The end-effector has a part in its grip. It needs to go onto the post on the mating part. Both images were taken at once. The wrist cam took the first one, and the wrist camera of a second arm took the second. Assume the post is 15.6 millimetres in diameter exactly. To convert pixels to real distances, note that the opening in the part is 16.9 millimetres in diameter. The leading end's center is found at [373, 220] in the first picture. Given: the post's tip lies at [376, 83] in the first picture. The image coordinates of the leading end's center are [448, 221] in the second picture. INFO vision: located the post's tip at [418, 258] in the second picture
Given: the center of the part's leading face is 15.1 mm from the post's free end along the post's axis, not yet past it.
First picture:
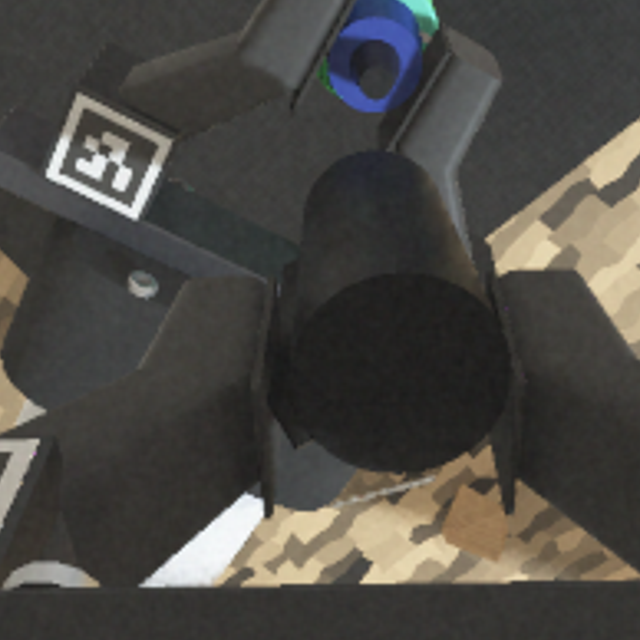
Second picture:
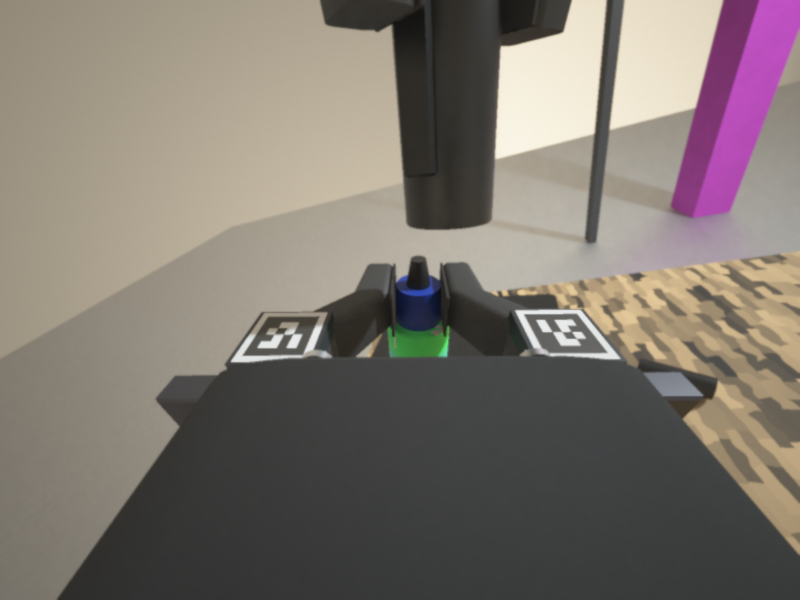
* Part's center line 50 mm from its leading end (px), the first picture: [400, 377]
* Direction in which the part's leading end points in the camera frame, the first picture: [-0.01, -0.42, 0.91]
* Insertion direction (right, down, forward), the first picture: [0.01, -0.56, 0.83]
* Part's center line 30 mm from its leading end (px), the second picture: [446, 55]
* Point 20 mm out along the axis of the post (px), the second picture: [418, 188]
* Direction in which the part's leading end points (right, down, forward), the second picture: [0.08, 0.91, 0.41]
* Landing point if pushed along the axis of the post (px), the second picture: [444, 279]
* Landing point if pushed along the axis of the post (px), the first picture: [371, 177]
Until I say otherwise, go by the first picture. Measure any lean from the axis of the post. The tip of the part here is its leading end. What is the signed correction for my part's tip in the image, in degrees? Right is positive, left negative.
2°
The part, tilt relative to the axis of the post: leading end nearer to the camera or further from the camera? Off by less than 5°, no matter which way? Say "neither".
Further
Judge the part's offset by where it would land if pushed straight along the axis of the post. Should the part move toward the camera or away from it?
toward
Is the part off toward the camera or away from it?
away
